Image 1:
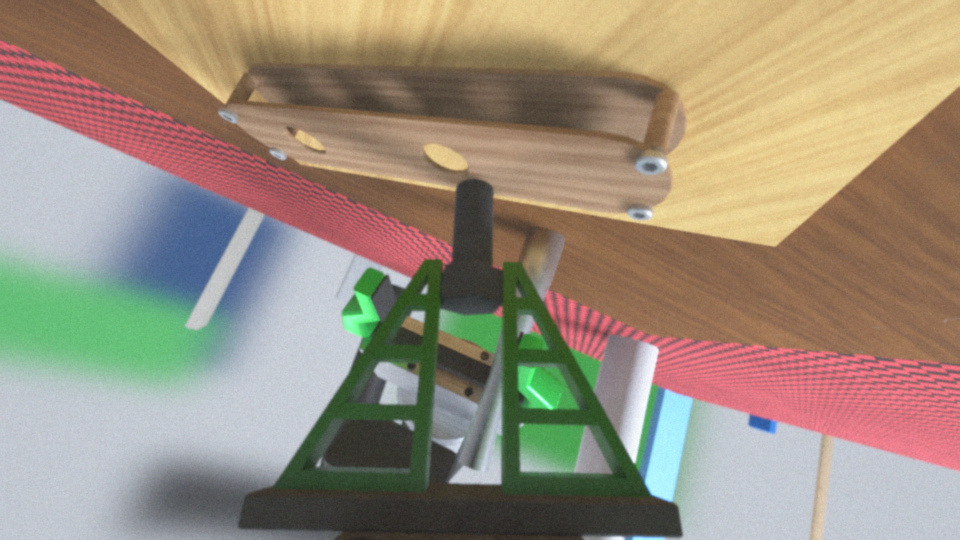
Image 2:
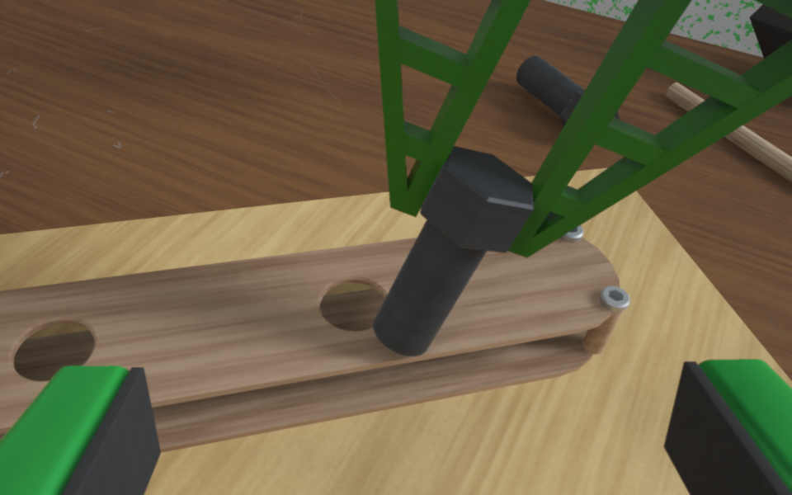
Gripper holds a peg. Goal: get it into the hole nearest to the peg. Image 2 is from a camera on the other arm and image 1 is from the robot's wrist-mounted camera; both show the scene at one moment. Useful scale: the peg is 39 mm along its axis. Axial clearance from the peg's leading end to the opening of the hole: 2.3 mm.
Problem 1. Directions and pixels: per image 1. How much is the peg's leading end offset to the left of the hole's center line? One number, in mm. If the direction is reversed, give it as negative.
-11.9

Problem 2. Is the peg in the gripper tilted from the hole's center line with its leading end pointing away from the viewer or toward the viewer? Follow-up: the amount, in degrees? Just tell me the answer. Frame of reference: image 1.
away, 14 degrees

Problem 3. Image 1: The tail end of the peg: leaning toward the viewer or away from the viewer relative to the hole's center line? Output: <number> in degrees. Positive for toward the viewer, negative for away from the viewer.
14

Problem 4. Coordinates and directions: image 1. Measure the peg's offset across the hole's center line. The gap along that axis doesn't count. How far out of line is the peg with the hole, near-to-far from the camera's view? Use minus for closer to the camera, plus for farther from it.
+6.3 mm

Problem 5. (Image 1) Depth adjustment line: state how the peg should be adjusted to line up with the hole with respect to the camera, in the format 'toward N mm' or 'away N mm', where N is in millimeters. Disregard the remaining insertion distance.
toward 6.3 mm

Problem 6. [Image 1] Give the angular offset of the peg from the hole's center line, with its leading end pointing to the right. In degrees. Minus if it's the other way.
-15

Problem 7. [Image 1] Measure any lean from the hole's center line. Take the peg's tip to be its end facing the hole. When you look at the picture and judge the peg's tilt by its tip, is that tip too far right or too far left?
The tip is too far left.
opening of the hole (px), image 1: (444, 160)
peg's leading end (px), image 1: (474, 190)
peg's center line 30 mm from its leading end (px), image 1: (471, 278)
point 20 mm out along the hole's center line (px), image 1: (420, 220)
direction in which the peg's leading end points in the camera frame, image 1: [0.02, -0.92, 0.40]
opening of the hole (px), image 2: (354, 302)
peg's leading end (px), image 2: (401, 333)
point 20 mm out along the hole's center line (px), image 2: (358, 233)
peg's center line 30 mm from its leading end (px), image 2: (468, 214)
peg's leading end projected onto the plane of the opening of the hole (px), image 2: (400, 340)
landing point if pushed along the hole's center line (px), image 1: (477, 184)

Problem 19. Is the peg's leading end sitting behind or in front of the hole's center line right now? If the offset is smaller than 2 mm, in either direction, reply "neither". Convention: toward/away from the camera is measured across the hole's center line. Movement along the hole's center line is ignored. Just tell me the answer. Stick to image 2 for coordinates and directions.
in front
